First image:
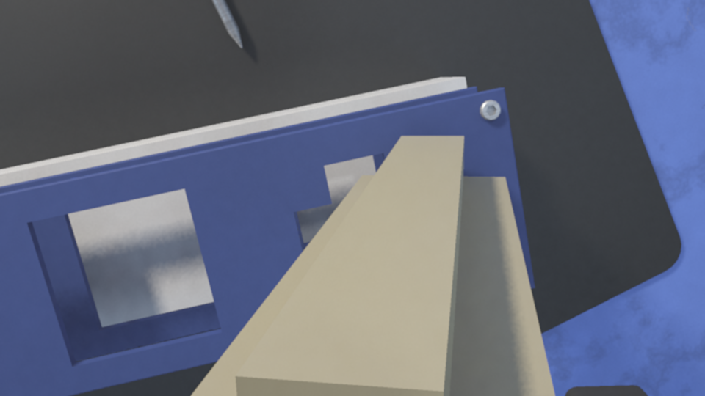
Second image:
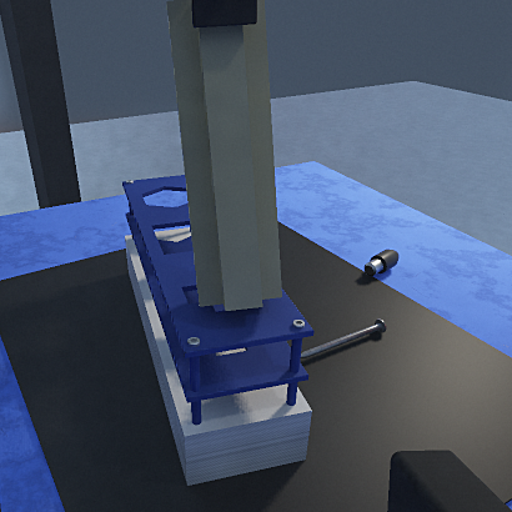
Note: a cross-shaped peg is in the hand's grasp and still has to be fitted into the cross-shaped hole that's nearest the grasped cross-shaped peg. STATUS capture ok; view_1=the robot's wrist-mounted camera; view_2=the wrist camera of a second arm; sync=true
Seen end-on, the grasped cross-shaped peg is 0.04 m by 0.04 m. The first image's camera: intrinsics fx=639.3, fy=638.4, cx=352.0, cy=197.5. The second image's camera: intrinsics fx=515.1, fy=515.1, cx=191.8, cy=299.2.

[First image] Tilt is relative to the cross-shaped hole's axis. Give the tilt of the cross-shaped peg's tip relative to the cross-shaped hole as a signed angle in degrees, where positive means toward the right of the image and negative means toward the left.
+16°
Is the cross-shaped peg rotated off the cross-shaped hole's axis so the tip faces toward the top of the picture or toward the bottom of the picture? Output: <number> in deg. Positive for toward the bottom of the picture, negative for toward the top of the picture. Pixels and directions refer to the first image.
-4
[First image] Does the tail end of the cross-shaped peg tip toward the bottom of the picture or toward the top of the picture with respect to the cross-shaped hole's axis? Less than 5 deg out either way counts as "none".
none
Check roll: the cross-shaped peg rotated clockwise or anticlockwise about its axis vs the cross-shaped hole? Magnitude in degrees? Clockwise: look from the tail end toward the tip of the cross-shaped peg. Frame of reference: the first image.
Clockwise, 10 deg
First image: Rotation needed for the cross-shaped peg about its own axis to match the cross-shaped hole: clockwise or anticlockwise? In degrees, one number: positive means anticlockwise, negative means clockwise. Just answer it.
10
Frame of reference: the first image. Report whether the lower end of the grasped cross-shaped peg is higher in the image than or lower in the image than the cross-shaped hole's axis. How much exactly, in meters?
Higher, 0.0070 m
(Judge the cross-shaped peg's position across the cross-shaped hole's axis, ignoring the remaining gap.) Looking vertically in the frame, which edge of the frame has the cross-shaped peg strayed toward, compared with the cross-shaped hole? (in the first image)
The top edge
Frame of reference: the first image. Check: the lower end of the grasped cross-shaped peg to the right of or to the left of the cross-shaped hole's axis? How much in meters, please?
Right, 0.0178 m
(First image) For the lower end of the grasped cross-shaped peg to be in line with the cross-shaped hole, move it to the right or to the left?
Left
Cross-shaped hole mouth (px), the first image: (367, 225)
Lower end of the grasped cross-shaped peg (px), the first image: (432, 205)
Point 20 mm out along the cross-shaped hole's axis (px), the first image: (376, 243)
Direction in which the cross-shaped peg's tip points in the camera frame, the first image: [0.18, -0.25, 0.95]
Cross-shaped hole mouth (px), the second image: (221, 289)
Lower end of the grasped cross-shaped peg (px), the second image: (238, 297)
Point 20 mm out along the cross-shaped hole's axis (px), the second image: (221, 256)
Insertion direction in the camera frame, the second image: [0.03, 0.84, 0.54]
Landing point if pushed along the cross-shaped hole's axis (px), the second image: (238, 307)
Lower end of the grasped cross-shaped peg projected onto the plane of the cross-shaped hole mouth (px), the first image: (427, 201)
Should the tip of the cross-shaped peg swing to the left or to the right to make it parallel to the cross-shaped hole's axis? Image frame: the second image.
Left
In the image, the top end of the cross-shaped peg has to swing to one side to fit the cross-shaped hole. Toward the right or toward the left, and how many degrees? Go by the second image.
Toward the right, 5°
